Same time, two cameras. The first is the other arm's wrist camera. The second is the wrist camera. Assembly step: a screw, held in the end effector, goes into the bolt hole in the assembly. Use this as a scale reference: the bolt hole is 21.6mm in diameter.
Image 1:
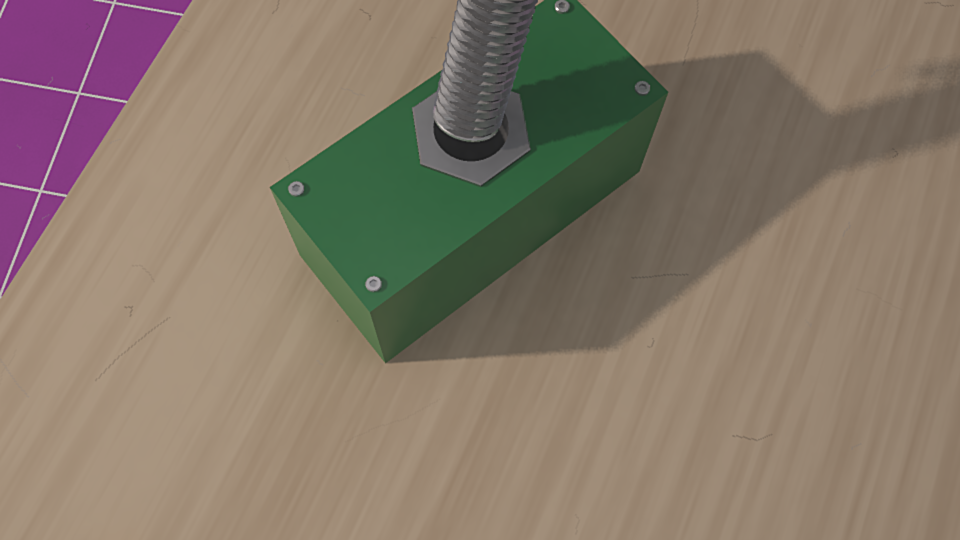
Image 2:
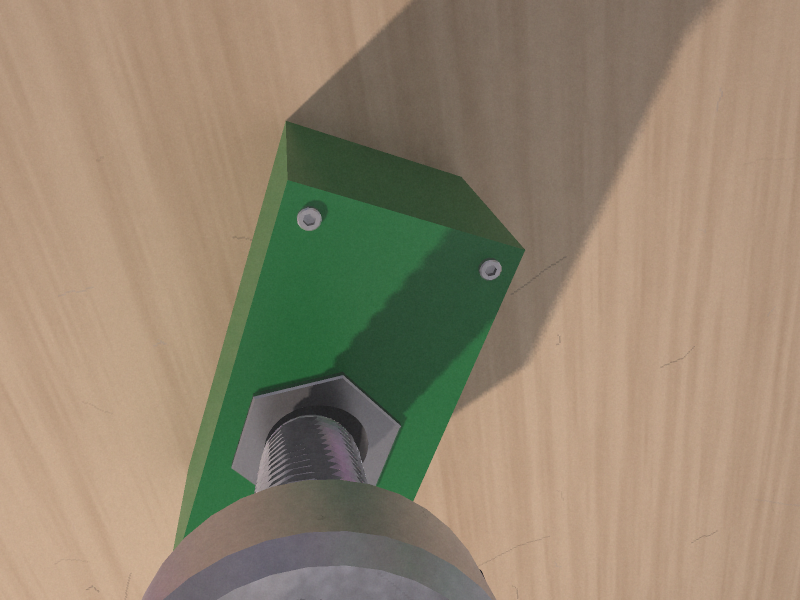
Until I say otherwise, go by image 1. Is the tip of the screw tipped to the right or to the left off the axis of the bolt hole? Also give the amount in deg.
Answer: Left, 11.3 degrees

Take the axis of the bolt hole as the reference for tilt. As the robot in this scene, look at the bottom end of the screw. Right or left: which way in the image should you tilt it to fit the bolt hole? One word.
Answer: right

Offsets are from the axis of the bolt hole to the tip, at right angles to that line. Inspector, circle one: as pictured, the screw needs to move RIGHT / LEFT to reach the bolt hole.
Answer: Right

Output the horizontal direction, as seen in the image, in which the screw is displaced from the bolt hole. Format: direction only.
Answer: left

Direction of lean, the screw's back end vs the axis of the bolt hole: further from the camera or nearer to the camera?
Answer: Further

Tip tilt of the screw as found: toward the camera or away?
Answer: As found, the tip is tilted 19.0° toward the camera.

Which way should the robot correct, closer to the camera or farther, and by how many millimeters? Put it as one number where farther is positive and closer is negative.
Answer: -0.7 mm

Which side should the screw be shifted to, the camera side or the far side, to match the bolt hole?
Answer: The camera side, 0.7 mm.

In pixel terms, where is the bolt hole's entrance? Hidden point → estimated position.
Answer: (471, 127)

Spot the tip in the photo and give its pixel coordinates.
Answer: (466, 119)

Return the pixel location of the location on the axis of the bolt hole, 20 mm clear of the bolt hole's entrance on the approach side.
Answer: (471, 90)

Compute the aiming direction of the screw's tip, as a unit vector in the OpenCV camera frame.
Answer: [-0.20, 0.63, 0.75]

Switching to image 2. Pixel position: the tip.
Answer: (310, 460)

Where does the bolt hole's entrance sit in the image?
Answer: (317, 448)

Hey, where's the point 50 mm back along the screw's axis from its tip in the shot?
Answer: (315, 574)

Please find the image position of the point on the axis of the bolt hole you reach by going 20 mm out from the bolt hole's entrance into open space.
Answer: (322, 516)

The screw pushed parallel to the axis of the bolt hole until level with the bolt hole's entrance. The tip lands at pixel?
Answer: (309, 449)

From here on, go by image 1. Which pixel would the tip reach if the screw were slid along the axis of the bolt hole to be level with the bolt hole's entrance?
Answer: (466, 125)
